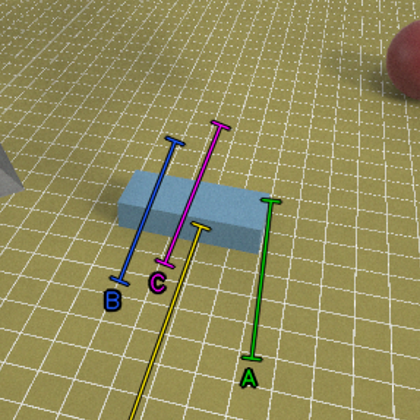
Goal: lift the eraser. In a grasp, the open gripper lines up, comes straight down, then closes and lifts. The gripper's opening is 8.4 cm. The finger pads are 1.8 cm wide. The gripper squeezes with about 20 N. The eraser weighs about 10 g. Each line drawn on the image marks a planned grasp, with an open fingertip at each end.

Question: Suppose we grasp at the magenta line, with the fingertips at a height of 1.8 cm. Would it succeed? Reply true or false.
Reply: false
